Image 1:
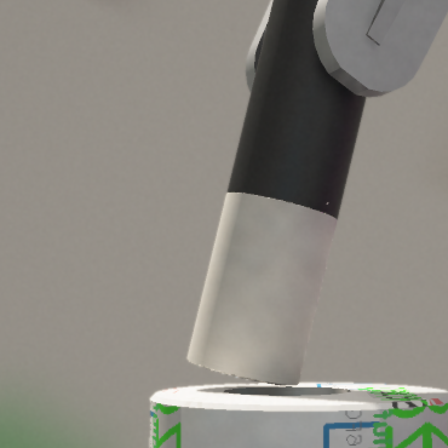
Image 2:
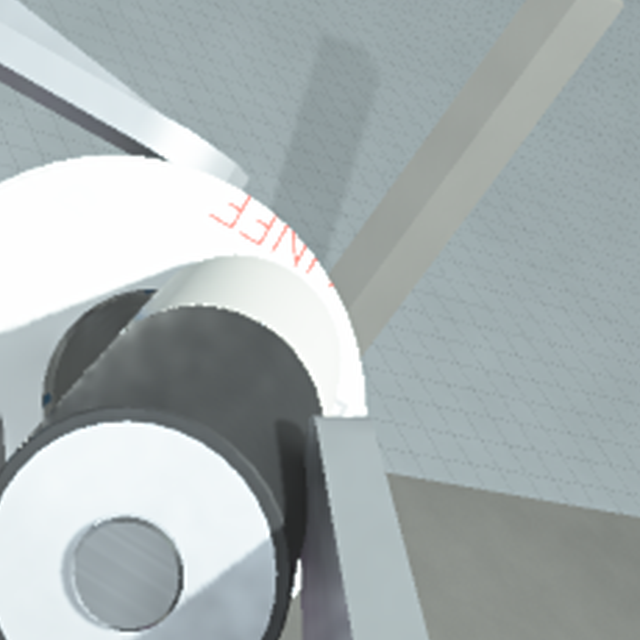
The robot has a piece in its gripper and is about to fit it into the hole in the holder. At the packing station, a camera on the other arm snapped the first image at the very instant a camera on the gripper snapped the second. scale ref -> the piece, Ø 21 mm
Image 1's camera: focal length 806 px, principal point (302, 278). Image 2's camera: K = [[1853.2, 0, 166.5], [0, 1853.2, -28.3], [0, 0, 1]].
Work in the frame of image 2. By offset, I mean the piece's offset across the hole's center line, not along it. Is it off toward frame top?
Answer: Yes
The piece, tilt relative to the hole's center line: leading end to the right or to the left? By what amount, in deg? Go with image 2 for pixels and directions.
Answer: Right, 9 degrees
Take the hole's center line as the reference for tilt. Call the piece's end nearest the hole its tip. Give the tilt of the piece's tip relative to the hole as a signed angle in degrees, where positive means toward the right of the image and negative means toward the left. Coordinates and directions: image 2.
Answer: +9°
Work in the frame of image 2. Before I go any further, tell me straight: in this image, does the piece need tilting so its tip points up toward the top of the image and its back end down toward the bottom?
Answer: No
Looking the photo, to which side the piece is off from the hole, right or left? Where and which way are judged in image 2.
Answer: Right
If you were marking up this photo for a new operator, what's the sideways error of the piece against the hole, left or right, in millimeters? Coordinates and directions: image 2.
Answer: Right, 8.8 mm
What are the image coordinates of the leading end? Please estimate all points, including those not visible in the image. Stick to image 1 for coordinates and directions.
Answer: (242, 372)
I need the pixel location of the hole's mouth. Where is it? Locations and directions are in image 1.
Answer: (287, 390)
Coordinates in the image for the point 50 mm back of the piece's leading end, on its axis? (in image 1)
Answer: (305, 109)
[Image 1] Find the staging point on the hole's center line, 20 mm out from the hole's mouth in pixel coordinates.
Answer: (287, 277)
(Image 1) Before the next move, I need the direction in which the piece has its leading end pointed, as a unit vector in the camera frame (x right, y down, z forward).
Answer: [-0.23, 0.97, -0.03]
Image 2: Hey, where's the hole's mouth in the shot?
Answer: (151, 400)
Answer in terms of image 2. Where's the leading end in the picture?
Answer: (238, 356)
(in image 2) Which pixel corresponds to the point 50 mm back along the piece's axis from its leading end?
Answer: (171, 486)
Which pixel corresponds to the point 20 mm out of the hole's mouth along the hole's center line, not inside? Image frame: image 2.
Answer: (153, 408)
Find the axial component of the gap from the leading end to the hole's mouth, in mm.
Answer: 2.9 mm
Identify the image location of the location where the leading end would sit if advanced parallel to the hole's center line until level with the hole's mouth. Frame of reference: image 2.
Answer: (236, 356)
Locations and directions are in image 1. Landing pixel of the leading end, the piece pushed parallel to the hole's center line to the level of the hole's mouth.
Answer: (242, 388)
